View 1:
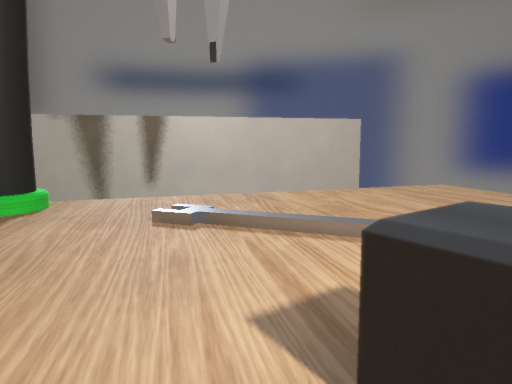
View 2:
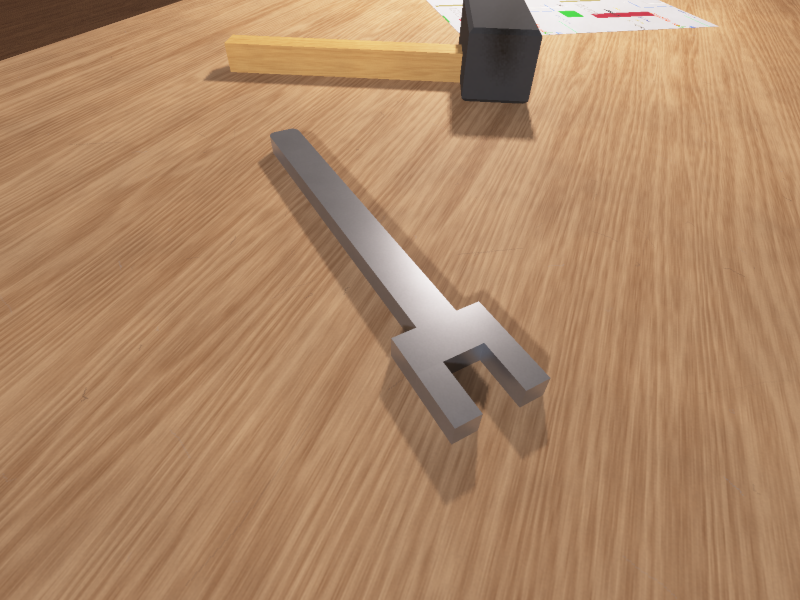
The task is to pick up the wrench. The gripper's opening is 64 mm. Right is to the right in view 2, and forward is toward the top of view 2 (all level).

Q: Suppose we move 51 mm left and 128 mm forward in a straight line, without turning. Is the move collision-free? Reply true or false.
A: true
